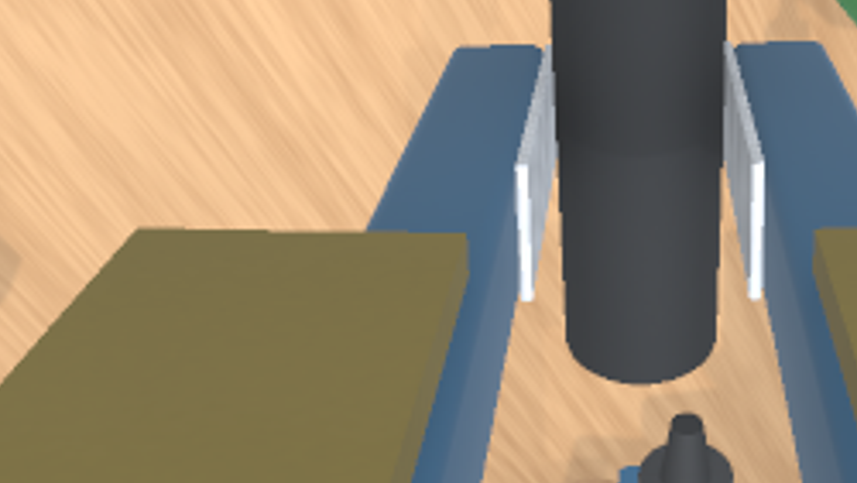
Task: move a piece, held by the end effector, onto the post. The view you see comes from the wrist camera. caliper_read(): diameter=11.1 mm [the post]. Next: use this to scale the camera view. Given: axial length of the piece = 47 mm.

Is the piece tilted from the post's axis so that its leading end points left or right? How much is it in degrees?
0.0°
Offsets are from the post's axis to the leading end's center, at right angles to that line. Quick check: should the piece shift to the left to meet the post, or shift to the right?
It should shift to the right.
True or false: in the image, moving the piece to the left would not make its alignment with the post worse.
False
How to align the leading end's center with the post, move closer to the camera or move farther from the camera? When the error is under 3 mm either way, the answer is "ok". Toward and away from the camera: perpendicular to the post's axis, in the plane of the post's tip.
ok
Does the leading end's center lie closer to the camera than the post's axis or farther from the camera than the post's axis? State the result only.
farther
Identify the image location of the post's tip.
x=687, y=423
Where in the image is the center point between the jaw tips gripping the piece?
x=639, y=95
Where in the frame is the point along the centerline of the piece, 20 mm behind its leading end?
x=639, y=166
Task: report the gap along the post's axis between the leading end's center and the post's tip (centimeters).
1.14
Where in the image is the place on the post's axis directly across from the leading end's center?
x=689, y=341
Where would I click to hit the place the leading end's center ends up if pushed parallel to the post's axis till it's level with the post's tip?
x=641, y=417
